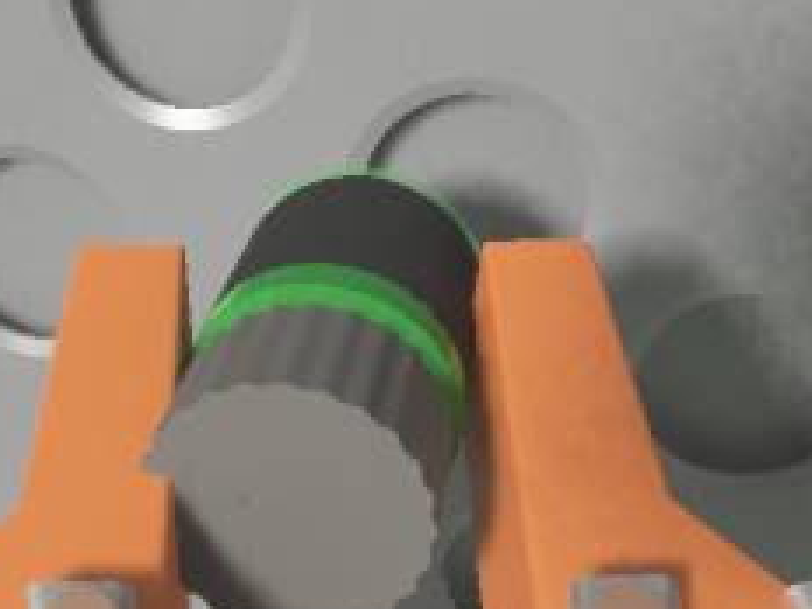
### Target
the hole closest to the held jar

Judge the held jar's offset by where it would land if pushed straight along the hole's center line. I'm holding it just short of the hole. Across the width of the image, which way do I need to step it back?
To the right.
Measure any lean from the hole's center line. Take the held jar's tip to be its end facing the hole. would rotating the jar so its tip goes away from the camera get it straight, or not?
no
